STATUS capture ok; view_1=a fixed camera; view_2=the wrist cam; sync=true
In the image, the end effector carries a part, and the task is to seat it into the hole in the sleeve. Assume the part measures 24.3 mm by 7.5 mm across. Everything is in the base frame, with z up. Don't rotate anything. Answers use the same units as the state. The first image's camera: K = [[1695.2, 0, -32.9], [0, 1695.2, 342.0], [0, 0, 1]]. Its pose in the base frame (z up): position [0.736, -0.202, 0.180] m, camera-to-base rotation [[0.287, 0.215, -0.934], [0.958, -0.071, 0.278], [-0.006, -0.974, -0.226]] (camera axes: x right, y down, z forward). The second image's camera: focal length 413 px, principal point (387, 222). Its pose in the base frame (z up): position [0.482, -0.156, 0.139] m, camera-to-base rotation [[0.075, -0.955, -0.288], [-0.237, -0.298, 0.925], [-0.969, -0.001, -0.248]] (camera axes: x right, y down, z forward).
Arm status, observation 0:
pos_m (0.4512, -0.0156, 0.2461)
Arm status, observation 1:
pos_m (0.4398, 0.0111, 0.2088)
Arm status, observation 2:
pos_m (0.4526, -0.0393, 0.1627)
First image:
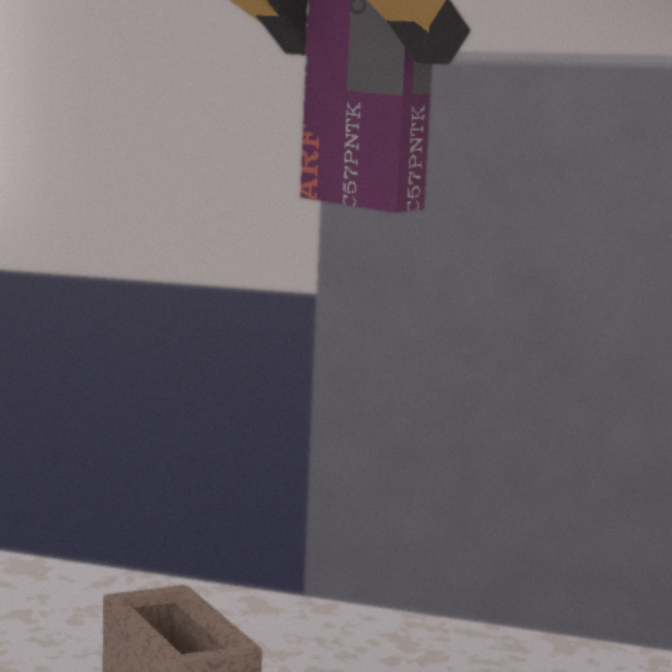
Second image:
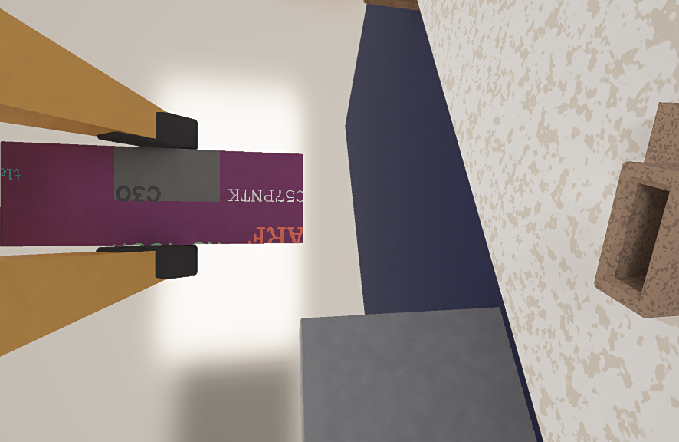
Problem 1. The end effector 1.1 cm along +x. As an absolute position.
(0.4636, -0.0393, 0.1627)

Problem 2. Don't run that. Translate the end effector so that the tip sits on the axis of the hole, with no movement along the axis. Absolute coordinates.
(0.4530, -0.0745, 0.1627)
